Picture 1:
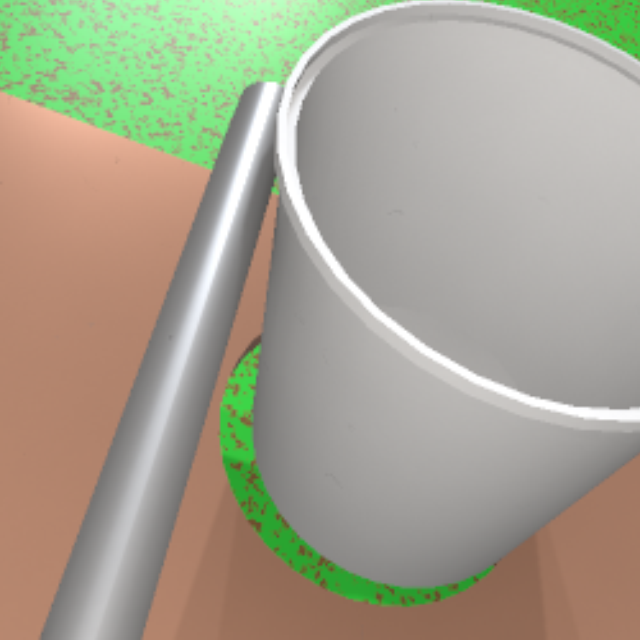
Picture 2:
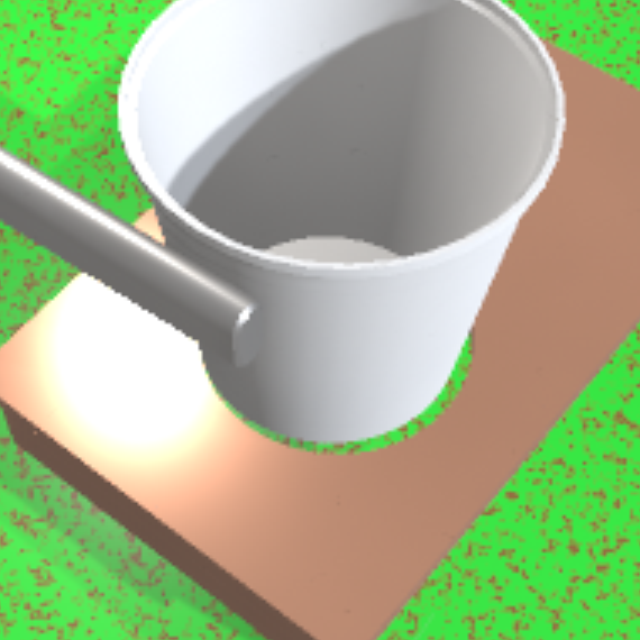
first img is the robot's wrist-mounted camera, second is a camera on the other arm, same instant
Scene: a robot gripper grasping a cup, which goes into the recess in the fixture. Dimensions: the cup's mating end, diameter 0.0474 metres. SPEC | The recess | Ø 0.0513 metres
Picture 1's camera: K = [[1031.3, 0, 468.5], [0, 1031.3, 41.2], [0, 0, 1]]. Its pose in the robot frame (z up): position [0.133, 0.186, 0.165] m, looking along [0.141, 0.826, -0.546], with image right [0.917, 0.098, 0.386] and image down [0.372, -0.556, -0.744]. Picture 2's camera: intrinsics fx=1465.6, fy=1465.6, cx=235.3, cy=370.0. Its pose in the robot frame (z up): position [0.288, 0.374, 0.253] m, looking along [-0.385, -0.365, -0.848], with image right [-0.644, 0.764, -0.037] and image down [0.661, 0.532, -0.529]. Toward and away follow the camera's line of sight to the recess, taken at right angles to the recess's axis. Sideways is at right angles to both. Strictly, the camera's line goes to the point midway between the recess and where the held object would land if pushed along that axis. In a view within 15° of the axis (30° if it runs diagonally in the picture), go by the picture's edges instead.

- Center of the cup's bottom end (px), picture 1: (402, 431)
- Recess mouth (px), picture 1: (380, 436)
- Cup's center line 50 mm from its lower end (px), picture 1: (516, 225)
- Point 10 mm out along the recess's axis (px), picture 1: (403, 401)
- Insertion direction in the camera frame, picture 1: [-0.39, 0.74, 0.55]
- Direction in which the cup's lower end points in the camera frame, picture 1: [-0.33, 0.75, 0.57]
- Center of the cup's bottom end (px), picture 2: (327, 334)
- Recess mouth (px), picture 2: (335, 333)
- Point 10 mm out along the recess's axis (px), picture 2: (336, 303)
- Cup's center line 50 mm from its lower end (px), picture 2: (337, 144)
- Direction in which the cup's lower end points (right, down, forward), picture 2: [0.02, 0.58, 0.82]
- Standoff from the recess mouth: 2.8 mm
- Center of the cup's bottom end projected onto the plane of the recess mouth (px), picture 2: (327, 342)
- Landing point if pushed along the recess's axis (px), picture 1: (396, 440)
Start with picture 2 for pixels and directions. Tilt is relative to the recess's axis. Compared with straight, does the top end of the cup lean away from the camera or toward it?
away
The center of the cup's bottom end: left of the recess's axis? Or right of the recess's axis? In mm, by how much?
Left, 1.4 mm
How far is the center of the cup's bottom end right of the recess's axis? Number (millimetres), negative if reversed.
-1.4
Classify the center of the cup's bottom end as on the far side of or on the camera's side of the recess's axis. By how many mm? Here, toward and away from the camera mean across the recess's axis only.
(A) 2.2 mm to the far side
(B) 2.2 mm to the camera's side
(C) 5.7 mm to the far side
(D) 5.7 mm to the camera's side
B
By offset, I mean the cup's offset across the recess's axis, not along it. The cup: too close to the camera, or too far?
Too close
